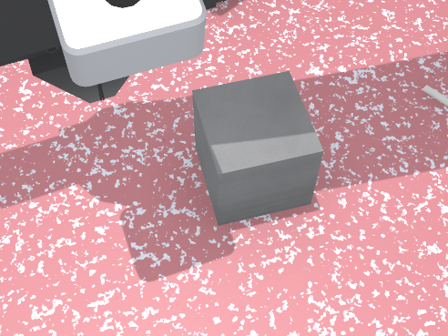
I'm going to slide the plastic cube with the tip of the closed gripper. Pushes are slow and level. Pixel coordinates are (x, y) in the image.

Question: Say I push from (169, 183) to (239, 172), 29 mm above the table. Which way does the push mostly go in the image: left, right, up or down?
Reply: right

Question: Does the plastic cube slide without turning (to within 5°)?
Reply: No.
